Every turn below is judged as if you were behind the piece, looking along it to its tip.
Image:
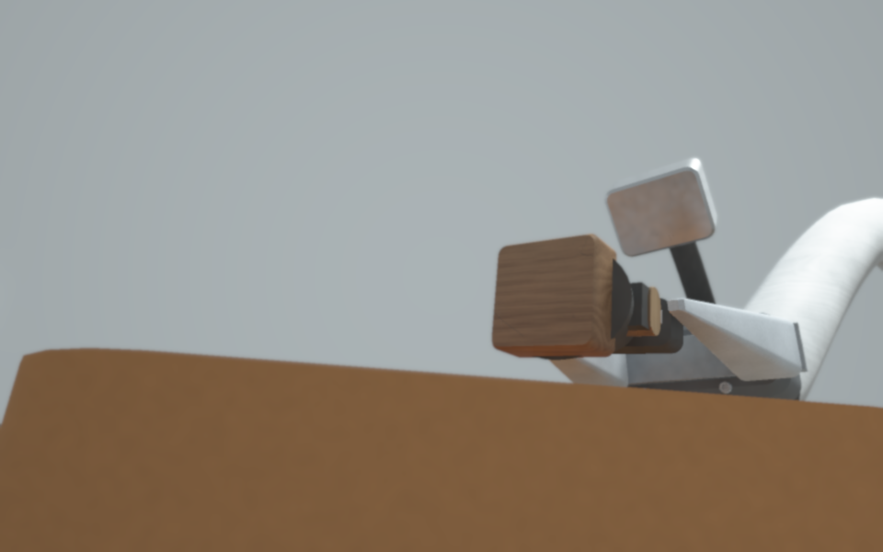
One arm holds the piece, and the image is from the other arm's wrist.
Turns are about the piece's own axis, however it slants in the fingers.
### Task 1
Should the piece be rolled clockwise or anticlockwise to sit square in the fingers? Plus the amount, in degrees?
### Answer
6 deg clockwise
